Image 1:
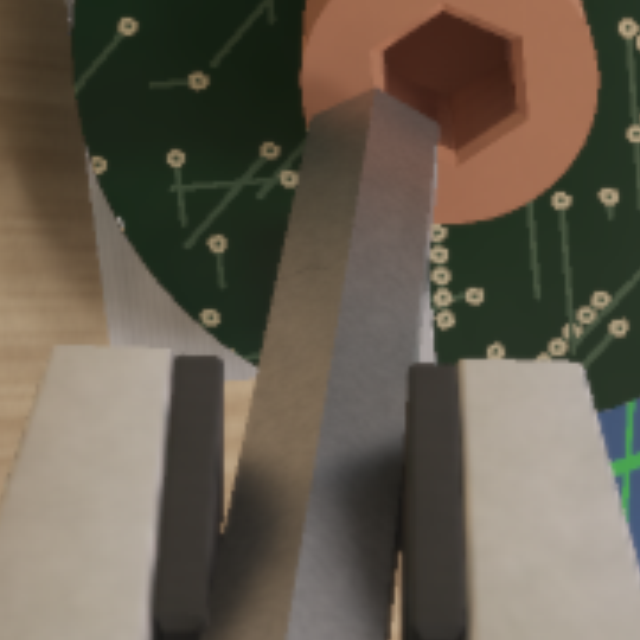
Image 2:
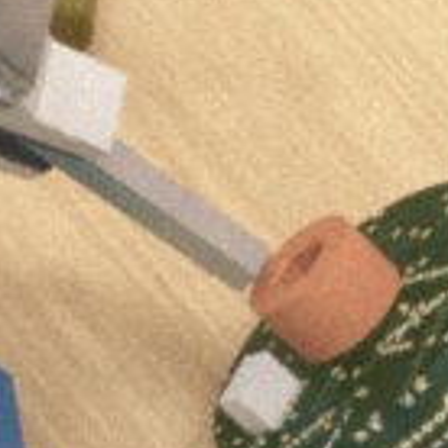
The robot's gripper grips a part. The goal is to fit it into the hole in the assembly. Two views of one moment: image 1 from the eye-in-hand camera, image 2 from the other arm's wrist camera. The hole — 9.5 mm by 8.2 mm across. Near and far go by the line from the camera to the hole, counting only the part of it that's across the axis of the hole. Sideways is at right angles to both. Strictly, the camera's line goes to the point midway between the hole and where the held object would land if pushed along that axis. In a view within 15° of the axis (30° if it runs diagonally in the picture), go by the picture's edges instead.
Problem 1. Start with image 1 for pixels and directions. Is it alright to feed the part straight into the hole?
No. Swing the part's tail end 5° right and 6° closer to the camera, pivoting on its tip. Twist it 7° counterclockwise, as seen from its tail end. Move the part 5.0 mm right and 2.7 mm closer to the camera. Then push it straight in.
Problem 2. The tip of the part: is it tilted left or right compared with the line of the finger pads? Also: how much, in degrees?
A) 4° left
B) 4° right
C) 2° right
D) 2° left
B
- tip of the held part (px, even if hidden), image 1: (374, 149)
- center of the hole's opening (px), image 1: (449, 85)
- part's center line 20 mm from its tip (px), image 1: (348, 316)
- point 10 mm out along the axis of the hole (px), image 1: (456, 141)
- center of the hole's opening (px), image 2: (297, 263)
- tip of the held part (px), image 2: (253, 269)
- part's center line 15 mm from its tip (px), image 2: (176, 215)
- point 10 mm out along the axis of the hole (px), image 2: (252, 220)
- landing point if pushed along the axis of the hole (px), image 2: (268, 283)
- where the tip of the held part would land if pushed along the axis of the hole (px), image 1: (374, 130)
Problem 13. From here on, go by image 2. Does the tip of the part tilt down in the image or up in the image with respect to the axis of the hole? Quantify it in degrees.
8° up
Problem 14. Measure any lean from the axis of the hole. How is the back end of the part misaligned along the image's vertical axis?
Tilted down
